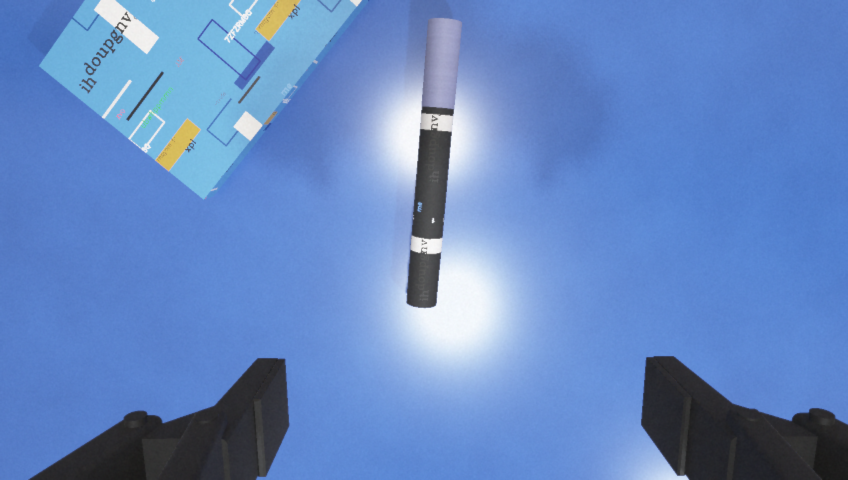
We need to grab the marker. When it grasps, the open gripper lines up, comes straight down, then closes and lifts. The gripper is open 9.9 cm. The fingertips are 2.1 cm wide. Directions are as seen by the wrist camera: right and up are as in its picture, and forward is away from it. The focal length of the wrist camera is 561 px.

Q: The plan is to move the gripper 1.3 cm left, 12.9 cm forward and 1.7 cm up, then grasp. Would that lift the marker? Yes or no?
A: No

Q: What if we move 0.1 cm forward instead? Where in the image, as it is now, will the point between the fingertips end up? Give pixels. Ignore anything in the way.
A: [464, 391]

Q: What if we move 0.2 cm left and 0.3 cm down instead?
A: [458, 400]

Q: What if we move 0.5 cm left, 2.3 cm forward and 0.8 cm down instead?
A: [445, 396]

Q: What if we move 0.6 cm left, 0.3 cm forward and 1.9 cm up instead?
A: [441, 321]

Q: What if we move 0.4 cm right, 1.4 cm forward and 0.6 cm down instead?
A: [476, 398]

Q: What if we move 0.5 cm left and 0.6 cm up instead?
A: [447, 371]

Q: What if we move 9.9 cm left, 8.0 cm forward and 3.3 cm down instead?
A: [216, 419]
